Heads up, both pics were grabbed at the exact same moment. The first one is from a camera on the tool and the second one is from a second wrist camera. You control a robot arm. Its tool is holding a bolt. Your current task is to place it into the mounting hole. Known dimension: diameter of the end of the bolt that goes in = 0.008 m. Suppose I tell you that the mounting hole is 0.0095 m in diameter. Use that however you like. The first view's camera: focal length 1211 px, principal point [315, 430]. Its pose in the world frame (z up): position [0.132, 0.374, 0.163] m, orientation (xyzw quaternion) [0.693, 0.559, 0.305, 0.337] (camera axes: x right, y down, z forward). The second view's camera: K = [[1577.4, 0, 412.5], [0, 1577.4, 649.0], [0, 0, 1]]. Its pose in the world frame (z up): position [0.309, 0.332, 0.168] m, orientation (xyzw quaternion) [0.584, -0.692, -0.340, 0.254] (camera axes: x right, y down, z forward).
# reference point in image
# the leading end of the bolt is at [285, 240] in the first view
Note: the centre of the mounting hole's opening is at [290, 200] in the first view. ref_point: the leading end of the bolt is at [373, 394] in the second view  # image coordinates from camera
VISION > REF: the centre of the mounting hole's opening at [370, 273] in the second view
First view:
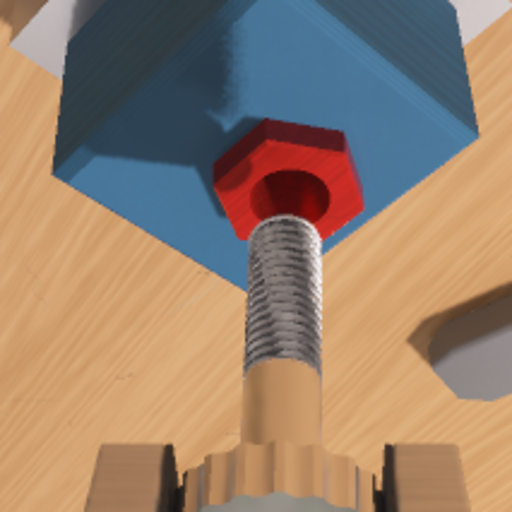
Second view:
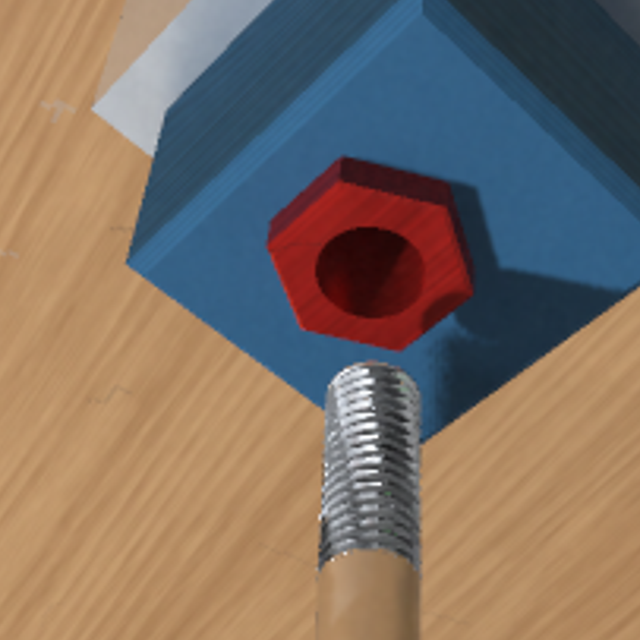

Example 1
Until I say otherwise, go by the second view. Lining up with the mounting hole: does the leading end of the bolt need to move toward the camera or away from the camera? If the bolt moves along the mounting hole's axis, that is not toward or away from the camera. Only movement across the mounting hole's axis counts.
Toward
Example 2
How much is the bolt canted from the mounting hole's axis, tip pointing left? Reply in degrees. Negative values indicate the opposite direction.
3
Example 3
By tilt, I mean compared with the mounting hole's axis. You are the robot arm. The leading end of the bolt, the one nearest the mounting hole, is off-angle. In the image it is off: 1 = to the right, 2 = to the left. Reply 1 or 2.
2
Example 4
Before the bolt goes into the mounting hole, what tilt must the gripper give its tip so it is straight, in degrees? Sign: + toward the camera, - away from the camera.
-2°
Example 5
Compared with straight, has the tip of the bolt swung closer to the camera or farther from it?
closer
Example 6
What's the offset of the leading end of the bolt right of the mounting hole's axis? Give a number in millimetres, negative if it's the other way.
1.2
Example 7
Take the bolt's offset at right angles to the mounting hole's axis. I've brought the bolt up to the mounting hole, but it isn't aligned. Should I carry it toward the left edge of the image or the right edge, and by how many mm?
The left edge, 1.2 mm
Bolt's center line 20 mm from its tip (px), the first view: [282, 380]
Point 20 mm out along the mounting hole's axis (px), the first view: [296, 330]
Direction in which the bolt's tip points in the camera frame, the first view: [0.00, -0.79, 0.61]
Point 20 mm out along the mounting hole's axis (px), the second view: [354, 433]
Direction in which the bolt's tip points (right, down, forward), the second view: [0.00, -0.79, 0.61]
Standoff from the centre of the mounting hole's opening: 10.7 mm
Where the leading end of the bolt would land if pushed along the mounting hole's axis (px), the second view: [380, 313]
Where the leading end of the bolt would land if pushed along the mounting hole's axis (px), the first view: [282, 173]
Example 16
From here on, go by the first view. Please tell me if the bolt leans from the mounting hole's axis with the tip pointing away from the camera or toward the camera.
Away
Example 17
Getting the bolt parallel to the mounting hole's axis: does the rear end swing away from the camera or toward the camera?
Away
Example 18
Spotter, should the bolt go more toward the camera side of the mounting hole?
No
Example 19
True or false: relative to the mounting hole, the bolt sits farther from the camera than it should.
False
